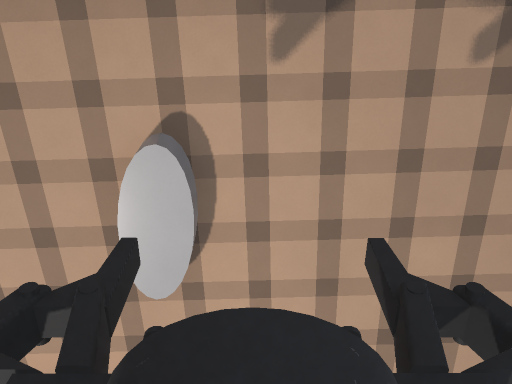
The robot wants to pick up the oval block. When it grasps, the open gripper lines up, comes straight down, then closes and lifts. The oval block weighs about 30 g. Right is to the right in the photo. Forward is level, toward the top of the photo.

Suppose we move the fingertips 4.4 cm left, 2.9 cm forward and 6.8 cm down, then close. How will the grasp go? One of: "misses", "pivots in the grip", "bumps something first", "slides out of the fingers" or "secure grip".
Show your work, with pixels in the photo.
Open fingertips: [64, 106] and [234, 106]
Their height above the table: 0.6 cm
Way in: clear.
Between the pads: nothing. They close 0.9 cm to the side of it.
Answer: misses

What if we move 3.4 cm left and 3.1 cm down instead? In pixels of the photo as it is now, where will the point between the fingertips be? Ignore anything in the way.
[163, 206]

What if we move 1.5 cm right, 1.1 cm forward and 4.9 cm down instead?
[288, 160]
